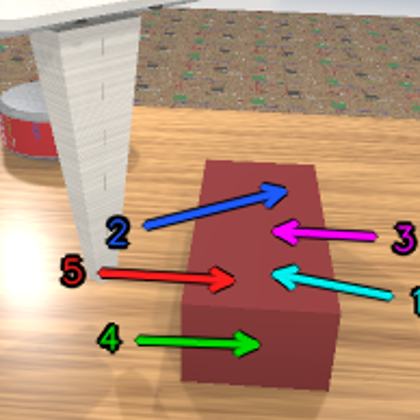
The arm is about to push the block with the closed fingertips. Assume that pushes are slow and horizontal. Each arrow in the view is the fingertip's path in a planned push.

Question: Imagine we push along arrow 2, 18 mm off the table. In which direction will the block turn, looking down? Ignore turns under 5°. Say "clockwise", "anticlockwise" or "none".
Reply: clockwise
